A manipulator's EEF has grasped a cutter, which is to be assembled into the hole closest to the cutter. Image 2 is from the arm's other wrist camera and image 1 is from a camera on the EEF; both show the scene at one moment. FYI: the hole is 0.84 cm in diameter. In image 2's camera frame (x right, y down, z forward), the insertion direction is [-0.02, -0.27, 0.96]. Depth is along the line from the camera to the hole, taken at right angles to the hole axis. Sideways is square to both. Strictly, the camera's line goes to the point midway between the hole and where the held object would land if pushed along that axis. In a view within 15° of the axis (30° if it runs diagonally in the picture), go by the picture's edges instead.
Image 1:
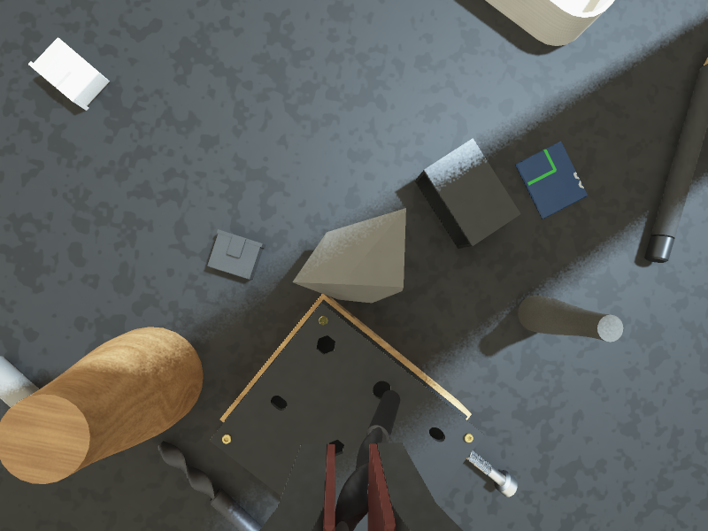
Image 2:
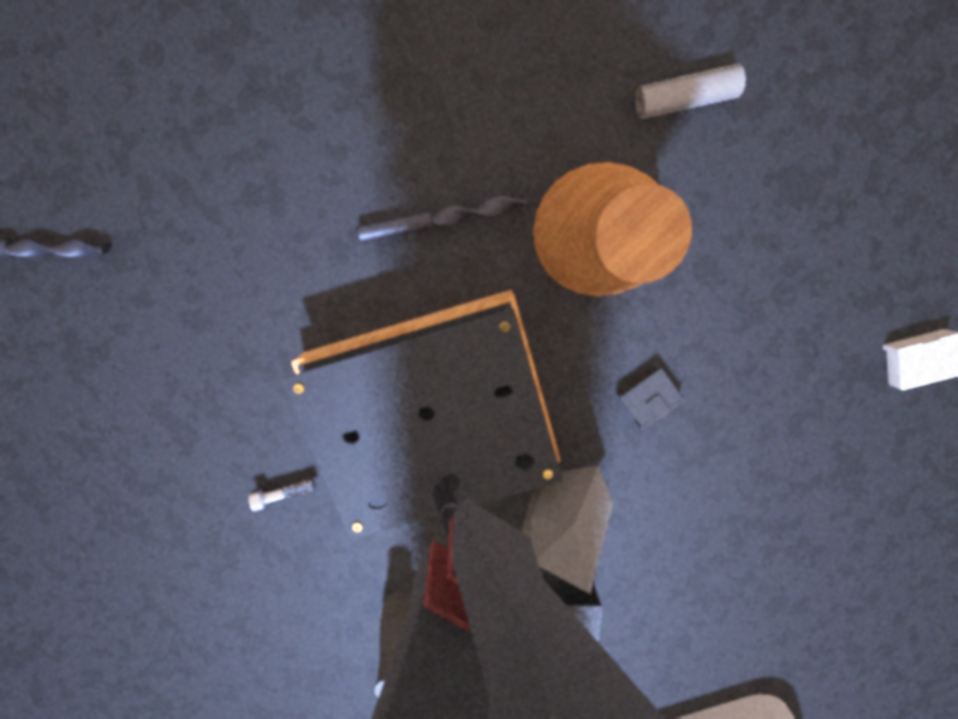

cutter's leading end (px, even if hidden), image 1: [391, 398]
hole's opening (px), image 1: [382, 390]
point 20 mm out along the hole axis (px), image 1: [389, 409]
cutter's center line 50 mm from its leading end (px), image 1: [365, 470]
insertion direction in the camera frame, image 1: [-0.06, 0.01, 1.00]
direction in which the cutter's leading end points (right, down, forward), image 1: [0.27, -0.01, 0.96]
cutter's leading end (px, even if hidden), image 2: [441, 492]
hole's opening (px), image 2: [450, 483]
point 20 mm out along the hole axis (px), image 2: [448, 509]
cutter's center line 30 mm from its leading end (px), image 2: [450, 513]
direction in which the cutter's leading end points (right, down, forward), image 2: [-0.18, 0.01, 0.98]
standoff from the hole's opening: 4 mm
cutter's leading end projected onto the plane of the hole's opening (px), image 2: [442, 486]
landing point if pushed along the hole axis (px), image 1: [389, 394]
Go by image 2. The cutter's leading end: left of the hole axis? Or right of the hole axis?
left
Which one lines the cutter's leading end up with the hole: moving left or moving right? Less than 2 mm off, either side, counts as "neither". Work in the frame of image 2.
right
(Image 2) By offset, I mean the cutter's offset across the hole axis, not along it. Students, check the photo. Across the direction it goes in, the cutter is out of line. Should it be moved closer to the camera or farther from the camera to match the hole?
Closer
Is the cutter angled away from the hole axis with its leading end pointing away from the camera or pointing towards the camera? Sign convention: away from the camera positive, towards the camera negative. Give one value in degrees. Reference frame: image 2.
+17
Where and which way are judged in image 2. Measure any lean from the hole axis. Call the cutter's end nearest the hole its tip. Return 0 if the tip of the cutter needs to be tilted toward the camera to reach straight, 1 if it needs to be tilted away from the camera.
0
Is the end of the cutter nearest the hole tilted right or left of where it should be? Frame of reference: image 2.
left
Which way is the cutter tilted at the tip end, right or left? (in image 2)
Left
